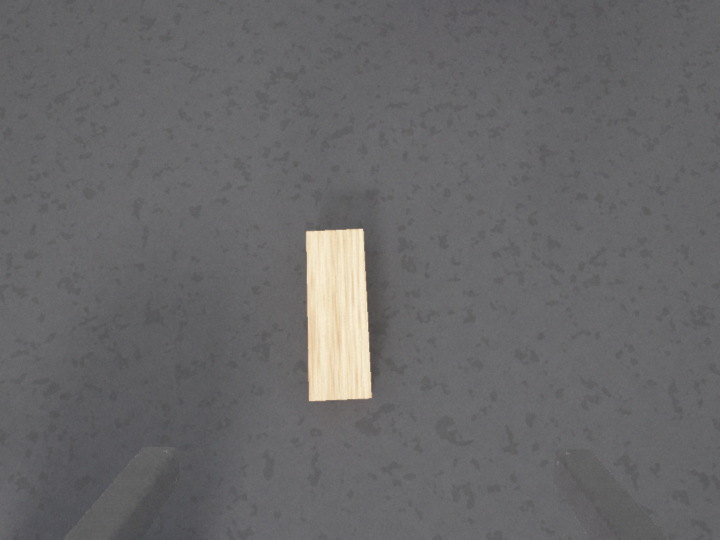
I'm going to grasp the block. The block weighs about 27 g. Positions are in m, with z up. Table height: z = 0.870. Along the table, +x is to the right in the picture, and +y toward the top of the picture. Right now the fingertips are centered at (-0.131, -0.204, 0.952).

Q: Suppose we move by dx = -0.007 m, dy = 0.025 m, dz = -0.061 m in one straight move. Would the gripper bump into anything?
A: No.

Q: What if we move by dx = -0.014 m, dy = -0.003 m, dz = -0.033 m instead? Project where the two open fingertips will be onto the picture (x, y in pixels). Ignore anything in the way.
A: (176, 460) and (478, 461)

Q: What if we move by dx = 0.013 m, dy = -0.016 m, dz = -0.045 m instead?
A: (258, 491) and (546, 493)
